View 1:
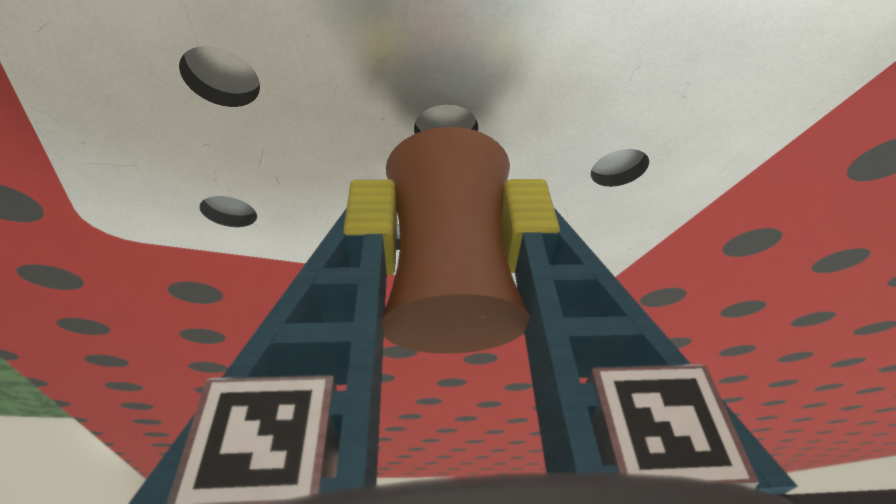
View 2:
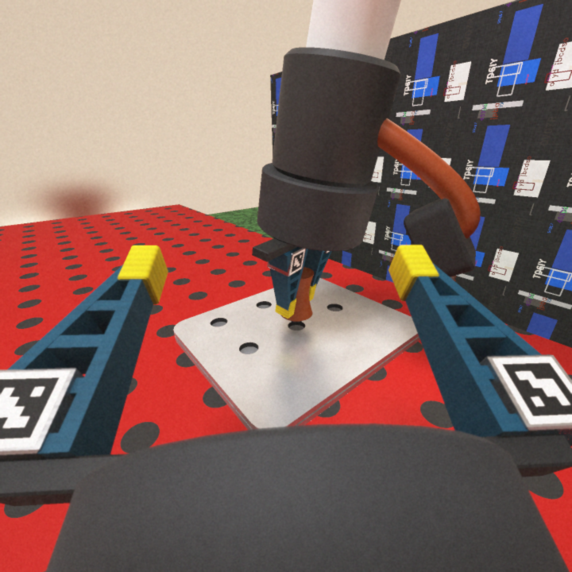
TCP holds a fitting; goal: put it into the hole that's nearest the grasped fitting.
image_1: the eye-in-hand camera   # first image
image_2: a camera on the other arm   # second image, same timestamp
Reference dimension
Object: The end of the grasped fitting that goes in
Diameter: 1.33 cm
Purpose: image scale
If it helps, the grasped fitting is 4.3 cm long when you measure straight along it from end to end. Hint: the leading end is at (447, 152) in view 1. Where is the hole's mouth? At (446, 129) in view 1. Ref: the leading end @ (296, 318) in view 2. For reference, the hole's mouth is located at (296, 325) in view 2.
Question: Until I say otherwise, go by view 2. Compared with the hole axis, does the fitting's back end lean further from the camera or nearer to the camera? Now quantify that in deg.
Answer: 0 degrees
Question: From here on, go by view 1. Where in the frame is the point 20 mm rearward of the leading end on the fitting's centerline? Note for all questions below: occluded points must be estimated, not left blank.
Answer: (450, 225)
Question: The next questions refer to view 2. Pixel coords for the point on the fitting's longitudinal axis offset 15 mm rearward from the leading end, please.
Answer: (296, 303)
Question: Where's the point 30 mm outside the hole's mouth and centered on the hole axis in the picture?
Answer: (296, 294)
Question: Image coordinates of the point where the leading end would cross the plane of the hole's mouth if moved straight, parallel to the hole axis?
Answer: (296, 325)
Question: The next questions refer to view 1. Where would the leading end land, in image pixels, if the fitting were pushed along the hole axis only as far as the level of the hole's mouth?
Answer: (446, 130)
